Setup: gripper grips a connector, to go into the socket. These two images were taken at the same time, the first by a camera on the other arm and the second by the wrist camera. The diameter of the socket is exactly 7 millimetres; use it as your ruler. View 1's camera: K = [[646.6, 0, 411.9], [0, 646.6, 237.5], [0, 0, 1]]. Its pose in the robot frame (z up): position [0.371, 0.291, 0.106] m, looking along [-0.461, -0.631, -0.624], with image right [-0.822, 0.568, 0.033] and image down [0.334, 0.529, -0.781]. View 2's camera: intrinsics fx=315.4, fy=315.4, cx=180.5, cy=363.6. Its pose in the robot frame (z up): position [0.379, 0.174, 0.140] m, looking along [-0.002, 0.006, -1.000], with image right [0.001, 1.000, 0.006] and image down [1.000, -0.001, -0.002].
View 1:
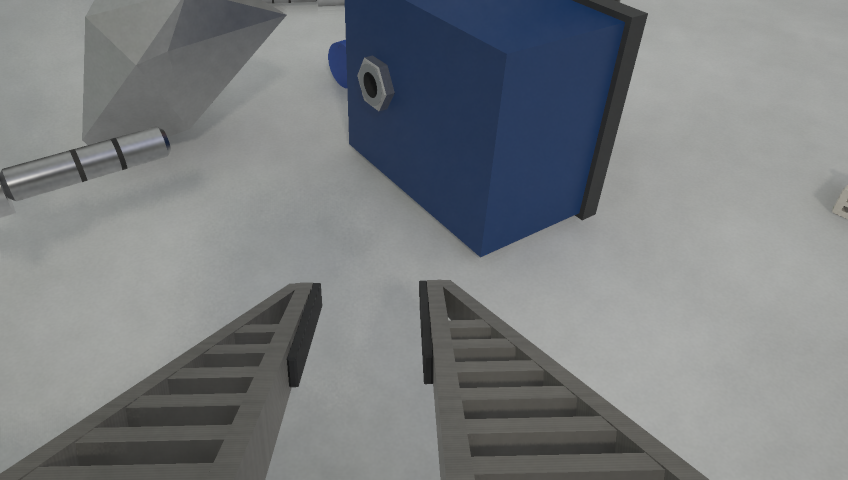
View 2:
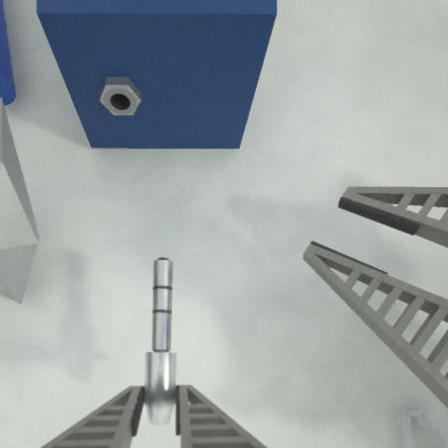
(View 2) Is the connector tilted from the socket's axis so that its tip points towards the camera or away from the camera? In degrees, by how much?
Towards, 2.4°

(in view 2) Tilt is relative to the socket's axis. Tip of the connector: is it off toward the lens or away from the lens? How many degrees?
Toward the lens, 2.4°

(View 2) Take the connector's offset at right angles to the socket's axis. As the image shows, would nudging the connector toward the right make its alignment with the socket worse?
Yes

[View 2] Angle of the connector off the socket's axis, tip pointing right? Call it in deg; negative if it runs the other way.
1.3

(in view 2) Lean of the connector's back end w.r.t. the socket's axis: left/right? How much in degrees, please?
Left, 1.3°

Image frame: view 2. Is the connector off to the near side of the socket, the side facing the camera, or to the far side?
near

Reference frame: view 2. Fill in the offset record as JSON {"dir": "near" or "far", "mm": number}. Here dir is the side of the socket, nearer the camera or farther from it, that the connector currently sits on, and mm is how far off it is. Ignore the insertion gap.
{"dir": "near", "mm": 10.0}
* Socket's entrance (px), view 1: (370, 85)
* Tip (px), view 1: (166, 140)
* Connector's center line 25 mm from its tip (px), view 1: (33, 178)
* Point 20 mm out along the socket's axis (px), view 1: (303, 102)
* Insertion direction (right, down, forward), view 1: [0.82, -0.33, 0.46]
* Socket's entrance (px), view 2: (120, 102)
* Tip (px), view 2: (163, 259)
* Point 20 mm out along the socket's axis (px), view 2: (120, 159)
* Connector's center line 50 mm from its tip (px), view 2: (159, 413)
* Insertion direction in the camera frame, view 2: [0.00, -1.00, 0.00]
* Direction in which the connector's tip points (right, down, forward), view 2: [0.03, -1.00, -0.04]
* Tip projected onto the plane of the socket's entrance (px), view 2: (163, 80)
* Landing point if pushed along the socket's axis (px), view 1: (403, 77)
